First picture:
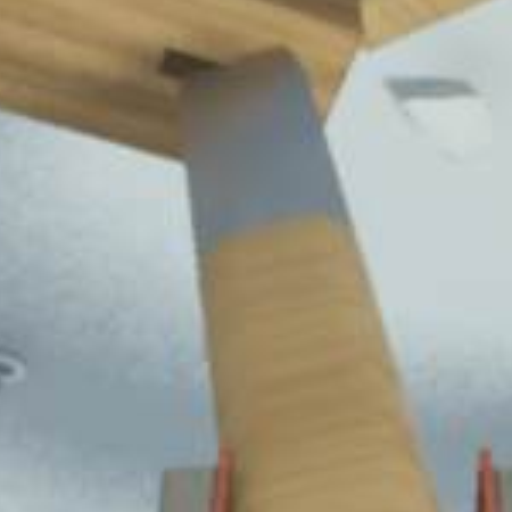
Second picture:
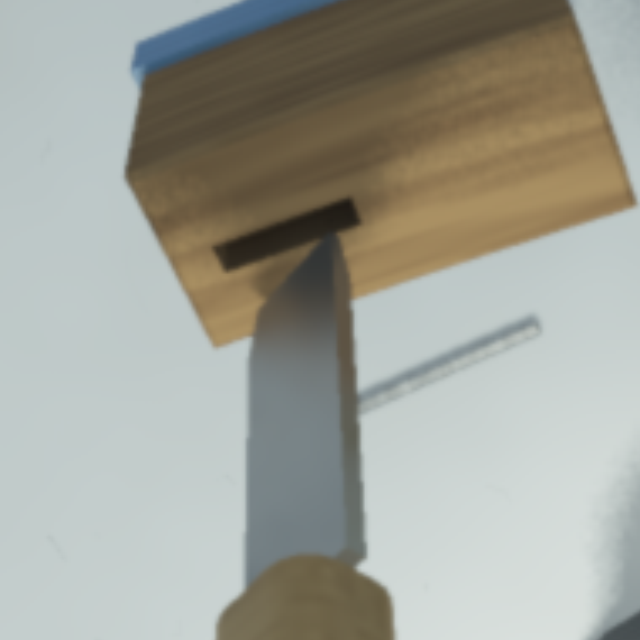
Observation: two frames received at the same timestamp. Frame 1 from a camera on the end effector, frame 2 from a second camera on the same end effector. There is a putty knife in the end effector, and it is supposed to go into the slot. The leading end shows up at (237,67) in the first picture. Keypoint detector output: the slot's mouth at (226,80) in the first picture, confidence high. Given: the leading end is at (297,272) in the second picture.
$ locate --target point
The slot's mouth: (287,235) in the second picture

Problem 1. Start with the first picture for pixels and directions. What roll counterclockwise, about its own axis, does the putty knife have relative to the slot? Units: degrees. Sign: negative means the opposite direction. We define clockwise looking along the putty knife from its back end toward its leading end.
31
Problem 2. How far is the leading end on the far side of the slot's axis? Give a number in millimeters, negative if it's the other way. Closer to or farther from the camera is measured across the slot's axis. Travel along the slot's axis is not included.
-3
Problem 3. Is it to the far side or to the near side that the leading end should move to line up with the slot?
far side
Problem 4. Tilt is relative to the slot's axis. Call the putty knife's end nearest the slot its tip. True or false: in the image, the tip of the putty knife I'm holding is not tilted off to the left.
False
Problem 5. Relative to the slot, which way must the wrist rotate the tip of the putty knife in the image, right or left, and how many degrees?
Right, 4 degrees
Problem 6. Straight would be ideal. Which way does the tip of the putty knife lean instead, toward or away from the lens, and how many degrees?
Away from the lens, 5°
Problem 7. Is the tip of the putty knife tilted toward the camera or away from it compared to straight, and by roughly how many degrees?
Away from the camera, 5°
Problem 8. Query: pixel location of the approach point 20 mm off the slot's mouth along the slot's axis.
(225,171)
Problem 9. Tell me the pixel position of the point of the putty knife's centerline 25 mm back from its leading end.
(258,165)
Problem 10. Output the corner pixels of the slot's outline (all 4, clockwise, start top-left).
(166,47), (295,87), (284,112), (157,73)
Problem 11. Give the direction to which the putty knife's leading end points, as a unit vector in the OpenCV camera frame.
[-0.14, -0.51, 0.85]
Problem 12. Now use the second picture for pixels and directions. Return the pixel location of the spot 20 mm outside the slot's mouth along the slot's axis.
(288,332)
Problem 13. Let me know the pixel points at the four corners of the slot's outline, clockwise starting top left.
(212,246), (350,196), (362,224), (225,273)
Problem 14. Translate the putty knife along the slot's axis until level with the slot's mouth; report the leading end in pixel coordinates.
(297,261)
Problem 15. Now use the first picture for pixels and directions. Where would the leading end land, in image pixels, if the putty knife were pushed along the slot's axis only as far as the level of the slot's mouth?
(237,56)
